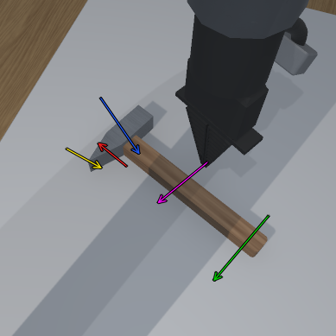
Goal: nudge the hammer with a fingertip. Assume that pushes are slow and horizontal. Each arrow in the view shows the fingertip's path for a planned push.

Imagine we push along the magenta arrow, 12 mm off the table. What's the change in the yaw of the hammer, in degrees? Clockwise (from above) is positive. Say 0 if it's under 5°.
31

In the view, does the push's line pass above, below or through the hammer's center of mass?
Below it

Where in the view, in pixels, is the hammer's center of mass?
[131, 142]
